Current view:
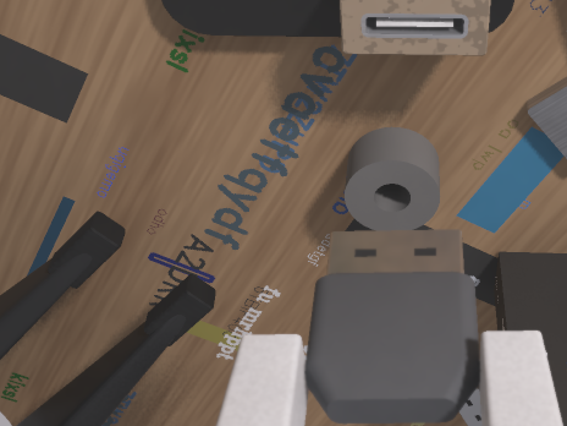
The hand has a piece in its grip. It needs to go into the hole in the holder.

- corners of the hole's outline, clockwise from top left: [365, 17], [464, 18], [463, 34], [365, 33]
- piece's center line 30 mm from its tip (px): [392, 378]
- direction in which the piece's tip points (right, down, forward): [0.00, -0.63, 0.77]
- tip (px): [396, 238]
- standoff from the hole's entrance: 70.0 mm
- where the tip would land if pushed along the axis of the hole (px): [402, 33]
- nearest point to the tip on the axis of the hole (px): [413, 229]
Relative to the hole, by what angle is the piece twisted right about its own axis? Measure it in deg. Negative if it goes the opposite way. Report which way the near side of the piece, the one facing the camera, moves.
-2.1
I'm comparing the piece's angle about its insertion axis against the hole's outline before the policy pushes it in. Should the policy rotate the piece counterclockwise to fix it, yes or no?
No.
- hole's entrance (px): [414, 26]
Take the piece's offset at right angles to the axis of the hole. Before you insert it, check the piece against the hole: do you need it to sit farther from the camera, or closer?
Closer
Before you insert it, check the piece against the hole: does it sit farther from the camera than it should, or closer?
Farther
